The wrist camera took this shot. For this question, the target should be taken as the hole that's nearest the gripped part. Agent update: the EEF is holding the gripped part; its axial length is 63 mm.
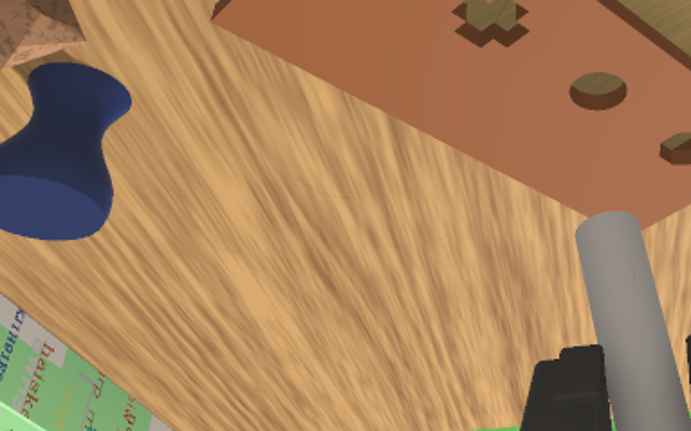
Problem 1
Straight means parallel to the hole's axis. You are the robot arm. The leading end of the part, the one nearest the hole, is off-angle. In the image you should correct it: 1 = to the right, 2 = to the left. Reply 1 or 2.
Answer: 1
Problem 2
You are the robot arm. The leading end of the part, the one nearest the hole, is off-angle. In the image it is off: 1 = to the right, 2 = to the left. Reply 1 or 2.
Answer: 2
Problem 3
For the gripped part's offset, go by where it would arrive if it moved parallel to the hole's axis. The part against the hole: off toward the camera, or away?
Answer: toward the camera
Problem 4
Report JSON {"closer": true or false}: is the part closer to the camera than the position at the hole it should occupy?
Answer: {"closer": true}
